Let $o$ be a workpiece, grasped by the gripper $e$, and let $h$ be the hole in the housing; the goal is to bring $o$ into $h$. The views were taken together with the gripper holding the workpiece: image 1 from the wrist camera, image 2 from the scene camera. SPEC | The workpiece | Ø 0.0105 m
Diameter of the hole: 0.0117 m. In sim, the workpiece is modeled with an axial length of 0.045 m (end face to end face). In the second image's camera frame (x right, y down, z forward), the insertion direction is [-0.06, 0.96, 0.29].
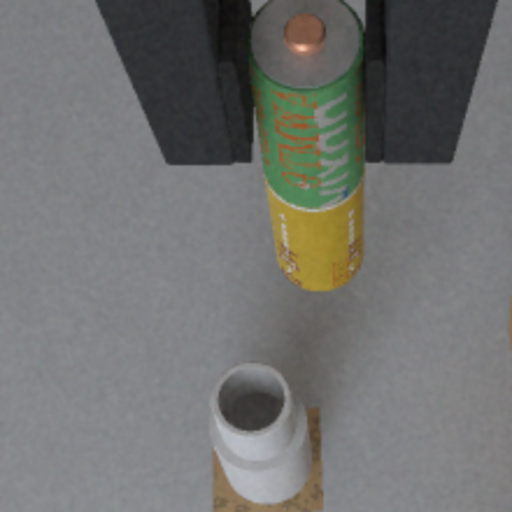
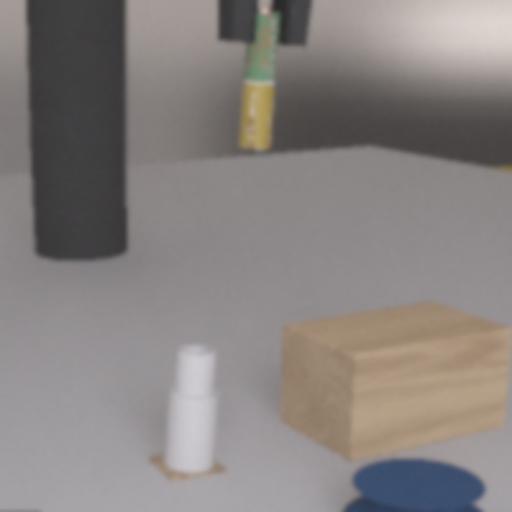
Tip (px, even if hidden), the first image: (320, 252)
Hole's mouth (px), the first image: (251, 399)
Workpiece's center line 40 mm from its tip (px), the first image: (307, 64)
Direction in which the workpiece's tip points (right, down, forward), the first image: [0.01, 0.28, 0.96]
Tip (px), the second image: (253, 147)
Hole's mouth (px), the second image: (196, 350)
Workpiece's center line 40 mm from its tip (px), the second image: (263, 24)
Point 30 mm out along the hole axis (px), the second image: (202, 267)
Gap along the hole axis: 7.20 cm
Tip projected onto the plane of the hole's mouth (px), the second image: (237, 351)
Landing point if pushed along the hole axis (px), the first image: (332, 421)
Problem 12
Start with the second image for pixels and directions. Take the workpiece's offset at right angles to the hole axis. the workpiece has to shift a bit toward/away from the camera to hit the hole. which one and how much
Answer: toward, 2.0 mm
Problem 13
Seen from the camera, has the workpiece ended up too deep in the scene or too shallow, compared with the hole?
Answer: Too deep
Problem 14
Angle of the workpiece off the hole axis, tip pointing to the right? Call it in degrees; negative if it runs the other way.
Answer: 0
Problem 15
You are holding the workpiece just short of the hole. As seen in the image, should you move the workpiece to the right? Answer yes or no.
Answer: No
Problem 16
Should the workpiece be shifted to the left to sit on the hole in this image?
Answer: Yes
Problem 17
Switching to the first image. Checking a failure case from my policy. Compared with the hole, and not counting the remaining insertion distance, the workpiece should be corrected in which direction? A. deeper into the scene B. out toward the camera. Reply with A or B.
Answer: A
